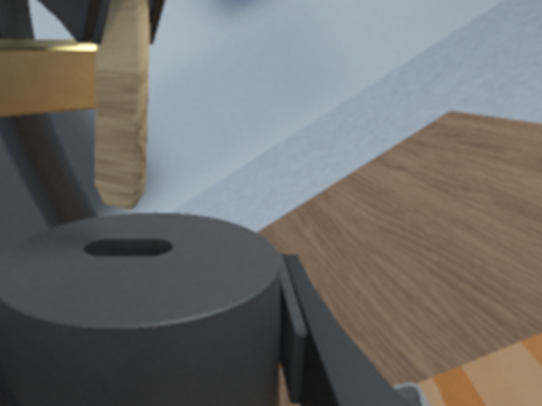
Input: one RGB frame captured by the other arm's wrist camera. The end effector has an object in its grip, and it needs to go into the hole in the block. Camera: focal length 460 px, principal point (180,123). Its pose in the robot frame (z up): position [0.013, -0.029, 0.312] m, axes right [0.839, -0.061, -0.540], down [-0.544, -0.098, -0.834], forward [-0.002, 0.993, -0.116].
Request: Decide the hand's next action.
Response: Tilt the object's back end 2.9° to the left, pivoting on its leading end. Turn it 28.6° anticlockwise, as seen from its back end. Shift the object 2.8 mm toward the viewer. Then push it straight in.
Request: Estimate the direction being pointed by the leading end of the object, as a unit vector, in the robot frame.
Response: [-0.57, 0.01, -0.82]
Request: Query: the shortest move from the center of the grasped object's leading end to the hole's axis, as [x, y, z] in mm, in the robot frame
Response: [1.5, -2.7, -0.9]
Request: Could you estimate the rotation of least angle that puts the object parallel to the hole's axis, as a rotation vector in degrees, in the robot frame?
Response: [0, -3, 0]
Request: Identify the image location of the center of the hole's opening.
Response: (128,247)
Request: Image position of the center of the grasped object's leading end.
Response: (119,205)
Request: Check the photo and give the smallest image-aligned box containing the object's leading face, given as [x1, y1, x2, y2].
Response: [104, 201, 134, 209]
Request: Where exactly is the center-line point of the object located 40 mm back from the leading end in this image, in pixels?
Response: (122,10)
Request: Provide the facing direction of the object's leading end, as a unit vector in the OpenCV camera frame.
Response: [-0.03, 0.99, 0.11]
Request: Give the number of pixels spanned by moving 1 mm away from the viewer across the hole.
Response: 1.8
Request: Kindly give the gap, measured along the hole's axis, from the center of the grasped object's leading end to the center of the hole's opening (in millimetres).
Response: 8.1 mm
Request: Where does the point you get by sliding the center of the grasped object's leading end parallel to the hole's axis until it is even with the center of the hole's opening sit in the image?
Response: (120,242)
